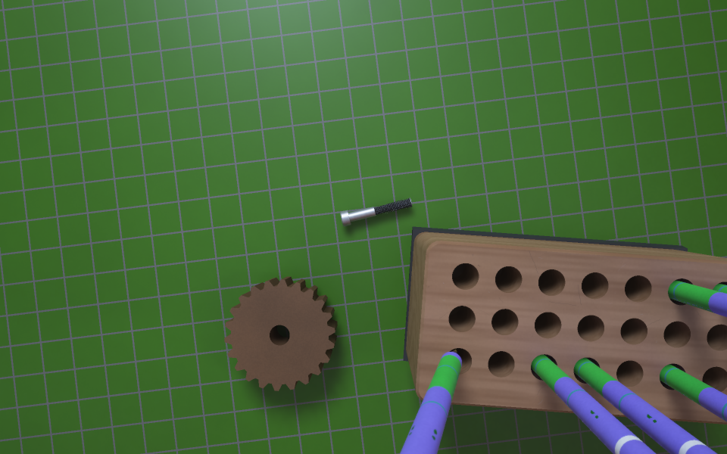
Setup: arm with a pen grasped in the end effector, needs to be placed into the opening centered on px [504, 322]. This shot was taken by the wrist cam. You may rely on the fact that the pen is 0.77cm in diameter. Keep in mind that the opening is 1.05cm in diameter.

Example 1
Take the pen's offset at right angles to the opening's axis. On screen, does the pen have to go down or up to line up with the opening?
Up

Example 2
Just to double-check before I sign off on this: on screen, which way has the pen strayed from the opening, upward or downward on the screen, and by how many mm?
Downward, 11 mm

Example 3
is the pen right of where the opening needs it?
no

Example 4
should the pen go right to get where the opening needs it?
yes

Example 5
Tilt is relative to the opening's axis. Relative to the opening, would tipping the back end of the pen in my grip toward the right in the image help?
Yes

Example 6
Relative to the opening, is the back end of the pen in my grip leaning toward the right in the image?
No

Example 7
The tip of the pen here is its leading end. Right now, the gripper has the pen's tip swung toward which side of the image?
Right
